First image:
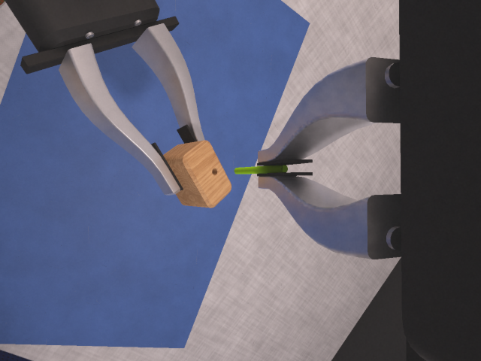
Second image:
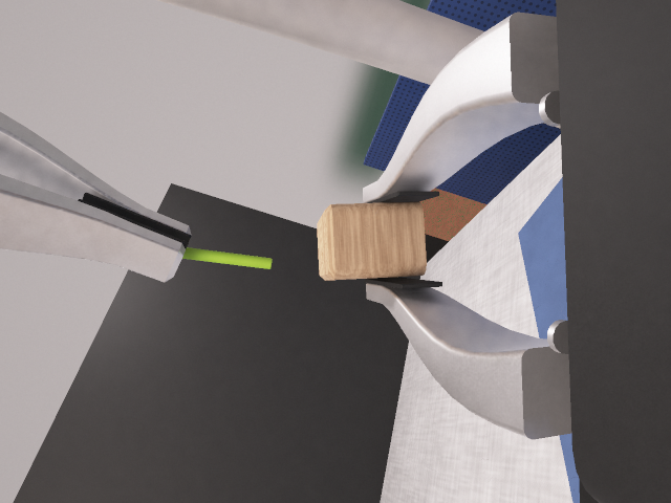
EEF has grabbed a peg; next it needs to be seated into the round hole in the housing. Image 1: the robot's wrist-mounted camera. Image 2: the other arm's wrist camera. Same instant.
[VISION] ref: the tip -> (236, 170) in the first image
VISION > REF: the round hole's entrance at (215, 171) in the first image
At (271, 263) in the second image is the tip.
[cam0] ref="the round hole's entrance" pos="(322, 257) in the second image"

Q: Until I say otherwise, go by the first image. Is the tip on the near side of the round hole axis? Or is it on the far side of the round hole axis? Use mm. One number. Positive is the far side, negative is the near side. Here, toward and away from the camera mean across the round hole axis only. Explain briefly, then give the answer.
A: The first image: tip at (236, 170), round hole at (215, 171)
The second image: tip at (271, 263), round hole at (322, 257)
Let g be the gap along the axis, d the offset away from the first image's camera, and s the offset downward in the first image
s ≈ 0.1 mm
In the first image it looks 13.7 mm out along the axis: 0.63 g + 0.77 d = 13.7
In the second image it looks 19.3 mm out along the axis: 1.0 g + 0.04 d + 0.08 s = 19.3
Solving: g = 19.2 mm, d = 2.1 mm
So: 2.1
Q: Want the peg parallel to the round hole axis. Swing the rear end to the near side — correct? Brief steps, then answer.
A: If it were straight, the peg would be seen about 43° from end-on
It's seen about 32° from end-on
Its rear end leans 43 - 32 = 11° to the near side, so its tip points to the far side
So: No
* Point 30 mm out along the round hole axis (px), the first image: (246, 170)
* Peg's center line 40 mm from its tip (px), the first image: (276, 169)
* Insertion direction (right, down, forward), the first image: [-0.69, 0.01, 0.72]
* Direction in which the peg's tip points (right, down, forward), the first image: [-0.54, 0.00, 0.84]
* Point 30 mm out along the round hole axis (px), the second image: (242, 260)
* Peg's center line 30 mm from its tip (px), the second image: (188, 253)
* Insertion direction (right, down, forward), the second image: [0.99, -0.04, 0.12]
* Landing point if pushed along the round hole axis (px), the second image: (322, 261)
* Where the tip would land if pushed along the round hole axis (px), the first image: (217, 171)
